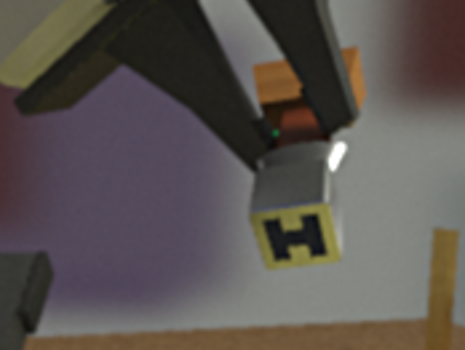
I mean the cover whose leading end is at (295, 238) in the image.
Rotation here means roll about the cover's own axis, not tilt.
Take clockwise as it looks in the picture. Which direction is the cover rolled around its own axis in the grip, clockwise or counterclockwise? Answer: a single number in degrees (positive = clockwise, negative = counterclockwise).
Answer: 27

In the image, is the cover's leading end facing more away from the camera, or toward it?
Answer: Toward

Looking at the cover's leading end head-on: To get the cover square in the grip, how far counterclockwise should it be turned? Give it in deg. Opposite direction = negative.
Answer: 27

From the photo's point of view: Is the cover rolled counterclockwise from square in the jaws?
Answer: No

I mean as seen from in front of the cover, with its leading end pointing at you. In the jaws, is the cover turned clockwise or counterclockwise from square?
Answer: Clockwise
